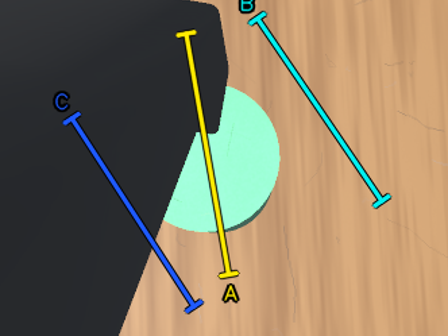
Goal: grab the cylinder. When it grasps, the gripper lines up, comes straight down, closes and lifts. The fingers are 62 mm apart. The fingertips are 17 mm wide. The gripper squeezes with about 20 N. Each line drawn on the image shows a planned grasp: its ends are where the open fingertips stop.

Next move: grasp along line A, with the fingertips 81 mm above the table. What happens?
It's held firmly, and lifts cleanly.
